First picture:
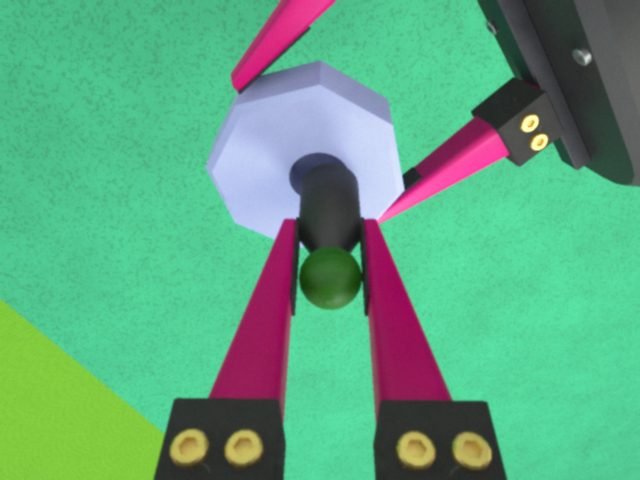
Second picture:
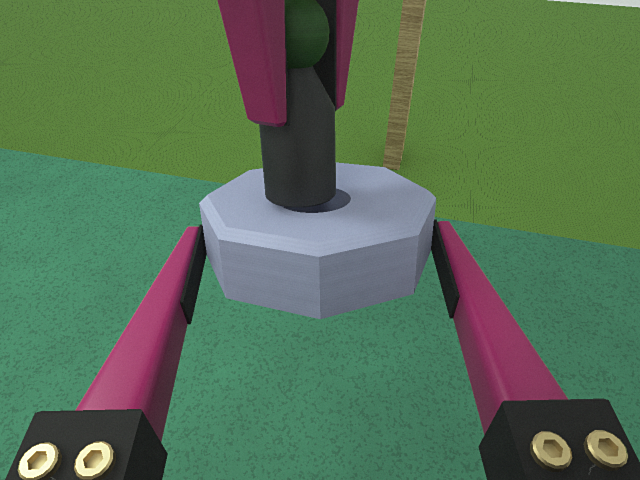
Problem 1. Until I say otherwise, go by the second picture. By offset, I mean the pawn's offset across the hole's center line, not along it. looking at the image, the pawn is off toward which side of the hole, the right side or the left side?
the left side
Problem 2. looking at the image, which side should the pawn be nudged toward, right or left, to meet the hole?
right
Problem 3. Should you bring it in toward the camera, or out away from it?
Out away from it
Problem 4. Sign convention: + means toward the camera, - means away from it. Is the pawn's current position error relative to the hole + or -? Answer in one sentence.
The error is +.
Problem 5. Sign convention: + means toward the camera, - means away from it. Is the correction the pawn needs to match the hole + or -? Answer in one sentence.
The correction is -.
